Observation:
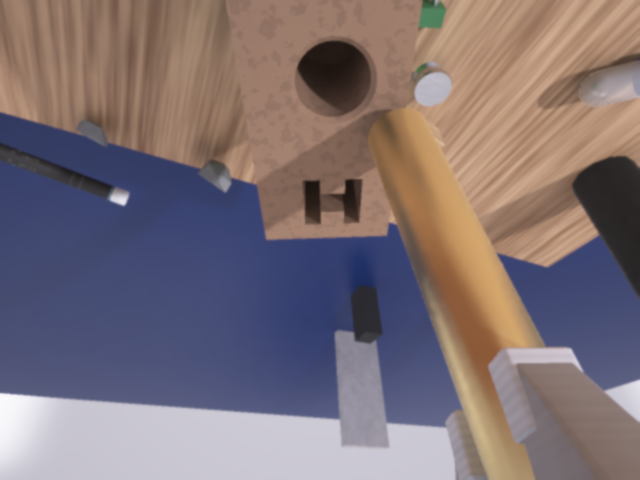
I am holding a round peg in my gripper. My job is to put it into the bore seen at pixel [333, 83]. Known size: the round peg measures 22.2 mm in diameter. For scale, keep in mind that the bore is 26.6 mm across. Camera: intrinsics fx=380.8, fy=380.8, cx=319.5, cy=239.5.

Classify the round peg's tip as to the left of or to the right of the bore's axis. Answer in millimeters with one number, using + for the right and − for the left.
17.5

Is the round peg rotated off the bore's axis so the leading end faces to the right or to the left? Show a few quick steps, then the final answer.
Leading end at (395, 131)
50 mm back along its center line: (441, 235)
If it were straight, that would be at (425, 222)
The difference has a component of 14.7 px to the right
At about 3.59 px/mm, that's 14.7 / 3.59 = 4.1 mm
Its tail end leans asin(4.1 / 50) = 5° that way, so its leading end points to the left
Answer: left

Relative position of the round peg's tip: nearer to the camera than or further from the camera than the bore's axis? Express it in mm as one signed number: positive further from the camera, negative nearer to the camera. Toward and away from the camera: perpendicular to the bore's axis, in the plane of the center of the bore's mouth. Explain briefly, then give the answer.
Leading end at (395, 131), bore at (333, 83)
Gap along the axis ≈ 1.7 mm
Pushed straight in, it lands at (394, 128)
Its miss has a component of 60.9 px further from the camera
Scale that way ≈ 2.57 px/mm
Offset = 60.9 / 2.57 = 23.7 mm
Answer: 23.7

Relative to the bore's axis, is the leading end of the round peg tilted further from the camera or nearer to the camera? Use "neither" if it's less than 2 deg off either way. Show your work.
Leading end at (395, 131)
50 mm back along its center line: (441, 235)
If it were straight, that would be at (425, 222)
The difference has a component of 18.5 px further from the camera
At about 2.37 px/mm, that's 18.5 / 2.37 = 7.8 mm
Its tail end leans asin(7.8 / 50) = 9° that way, so its leading end points nearer to the camera
Answer: nearer
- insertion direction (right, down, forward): [-0.03, -0.72, 0.70]
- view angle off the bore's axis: 24 deg
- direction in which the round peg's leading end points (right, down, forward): [-0.15, -0.79, 0.60]
